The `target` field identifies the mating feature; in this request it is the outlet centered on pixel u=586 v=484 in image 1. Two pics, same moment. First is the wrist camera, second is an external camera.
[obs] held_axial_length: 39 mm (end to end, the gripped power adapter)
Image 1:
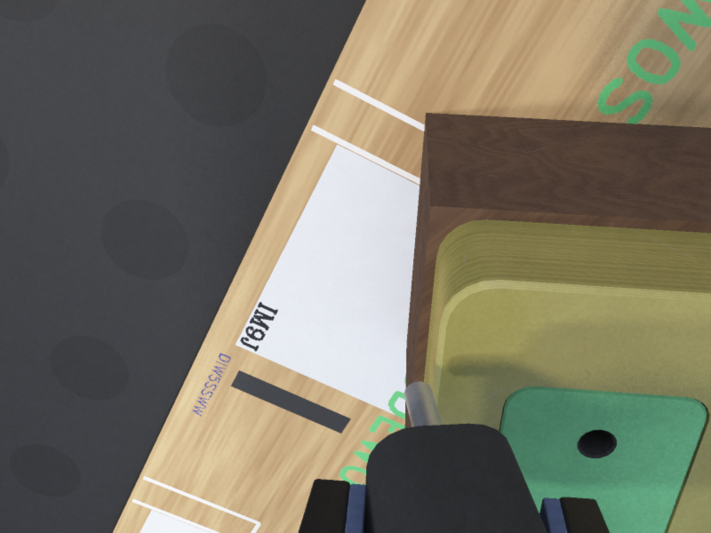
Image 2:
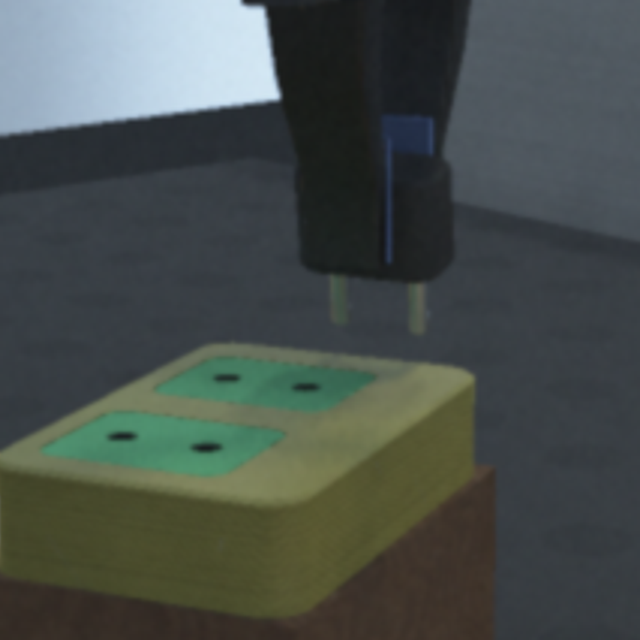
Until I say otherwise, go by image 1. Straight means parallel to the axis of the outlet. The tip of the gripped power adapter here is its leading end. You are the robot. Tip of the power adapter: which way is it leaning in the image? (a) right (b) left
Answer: b
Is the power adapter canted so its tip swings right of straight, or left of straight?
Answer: Left
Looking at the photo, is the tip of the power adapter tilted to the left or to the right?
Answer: To the left.
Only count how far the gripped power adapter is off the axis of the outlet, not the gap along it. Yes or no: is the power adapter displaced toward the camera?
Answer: Yes
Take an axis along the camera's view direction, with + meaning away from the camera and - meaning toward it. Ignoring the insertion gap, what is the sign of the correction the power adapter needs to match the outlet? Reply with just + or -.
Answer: +
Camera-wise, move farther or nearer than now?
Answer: Farther
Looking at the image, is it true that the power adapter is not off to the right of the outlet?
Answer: Yes
